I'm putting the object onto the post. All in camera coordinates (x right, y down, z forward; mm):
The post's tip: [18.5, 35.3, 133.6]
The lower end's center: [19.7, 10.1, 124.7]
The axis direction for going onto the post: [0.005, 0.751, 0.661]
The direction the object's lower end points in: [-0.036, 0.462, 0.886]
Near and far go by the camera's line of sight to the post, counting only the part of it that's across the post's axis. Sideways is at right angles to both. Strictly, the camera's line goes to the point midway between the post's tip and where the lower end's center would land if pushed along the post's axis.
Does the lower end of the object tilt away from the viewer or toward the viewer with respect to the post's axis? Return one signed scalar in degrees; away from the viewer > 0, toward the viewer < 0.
20

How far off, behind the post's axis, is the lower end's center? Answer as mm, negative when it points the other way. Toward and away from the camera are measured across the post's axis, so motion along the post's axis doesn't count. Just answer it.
10.0

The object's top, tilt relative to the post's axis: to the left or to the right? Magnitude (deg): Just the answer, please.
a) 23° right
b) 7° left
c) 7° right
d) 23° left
c
